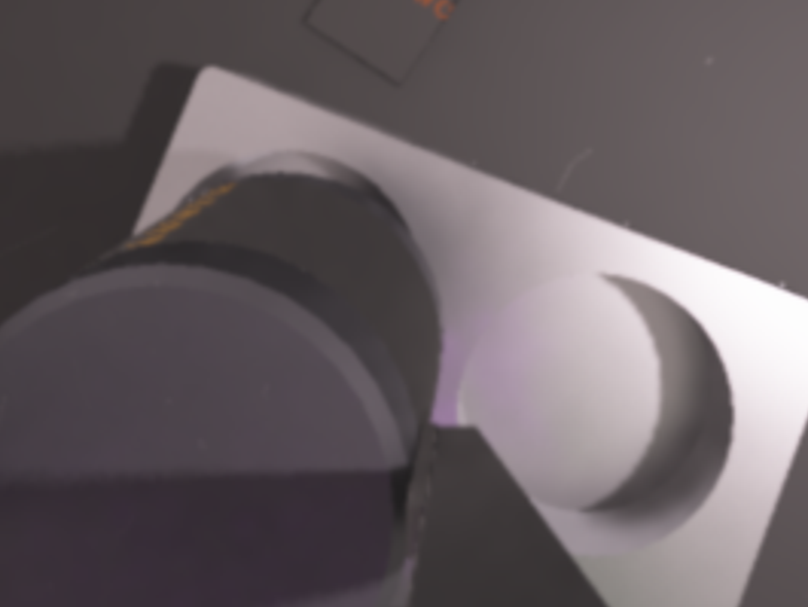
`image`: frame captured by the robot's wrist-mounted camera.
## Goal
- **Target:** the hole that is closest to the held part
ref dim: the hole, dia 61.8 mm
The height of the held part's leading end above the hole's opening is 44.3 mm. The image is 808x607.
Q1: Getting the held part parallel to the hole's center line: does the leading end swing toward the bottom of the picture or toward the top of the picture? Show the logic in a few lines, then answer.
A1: Leading end at [285, 328]
50 mm back along its center line: [218, 429]
If it were straight, that would be at [222, 389]
The difference has a component of 40.8 px toward the bottom of the picture
At about 7.15 px/mm, that's 40.8 / 7.15 = 5.7 mm
Its back end leans asin(5.7 / 50) = 7° that way, so its leading end points toward the top of the picture
=> down

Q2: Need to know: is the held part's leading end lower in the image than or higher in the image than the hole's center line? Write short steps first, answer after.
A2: Leading end at [285, 328], hole at [284, 288]
Gap along the axis ≈ 44.3 mm
Pushed straight in, it lands at [320, 294]
Its miss has a component of 6.1 px toward the bottom of the picture
Scale that way ≈ 4.53 px/mm
Offset = 6.1 / 4.53 = 1.3 mm
=> lower

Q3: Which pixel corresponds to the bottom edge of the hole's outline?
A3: [282, 428]

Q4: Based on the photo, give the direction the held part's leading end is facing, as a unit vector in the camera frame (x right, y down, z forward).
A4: [0.01, -0.04, 1.00]

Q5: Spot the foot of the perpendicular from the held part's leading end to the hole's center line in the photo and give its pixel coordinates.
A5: [241, 321]
